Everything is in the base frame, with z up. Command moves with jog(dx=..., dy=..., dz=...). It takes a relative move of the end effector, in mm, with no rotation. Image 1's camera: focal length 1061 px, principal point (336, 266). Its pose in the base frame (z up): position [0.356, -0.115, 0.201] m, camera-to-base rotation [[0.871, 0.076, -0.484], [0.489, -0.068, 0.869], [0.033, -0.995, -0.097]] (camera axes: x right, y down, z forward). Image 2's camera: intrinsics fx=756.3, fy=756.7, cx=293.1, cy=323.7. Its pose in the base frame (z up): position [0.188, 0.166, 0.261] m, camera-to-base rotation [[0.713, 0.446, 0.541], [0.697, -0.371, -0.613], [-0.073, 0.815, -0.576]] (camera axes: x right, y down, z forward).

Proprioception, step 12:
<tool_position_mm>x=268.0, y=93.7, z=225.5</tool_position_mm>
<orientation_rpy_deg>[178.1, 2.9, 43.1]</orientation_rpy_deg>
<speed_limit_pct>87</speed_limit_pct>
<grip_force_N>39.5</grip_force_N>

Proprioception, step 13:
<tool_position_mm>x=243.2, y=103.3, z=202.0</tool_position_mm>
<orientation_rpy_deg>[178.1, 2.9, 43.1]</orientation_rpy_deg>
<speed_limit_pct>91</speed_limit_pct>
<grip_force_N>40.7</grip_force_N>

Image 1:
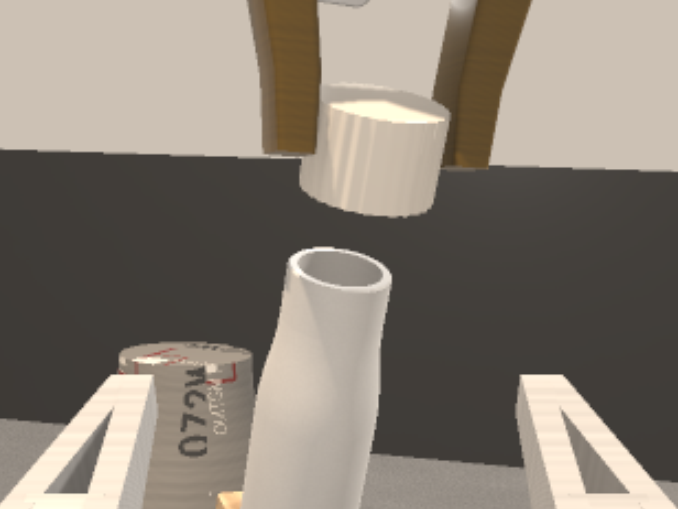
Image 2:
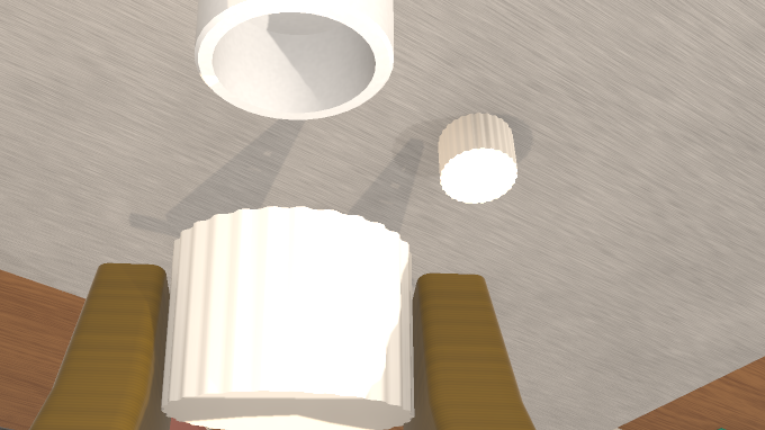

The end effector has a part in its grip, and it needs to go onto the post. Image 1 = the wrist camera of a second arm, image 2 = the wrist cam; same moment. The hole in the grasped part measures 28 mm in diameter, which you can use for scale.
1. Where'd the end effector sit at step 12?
x=268.0, y=93.7, z=225.5
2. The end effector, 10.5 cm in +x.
jog(dx=105.0, dy=0.0, dz=0.0)
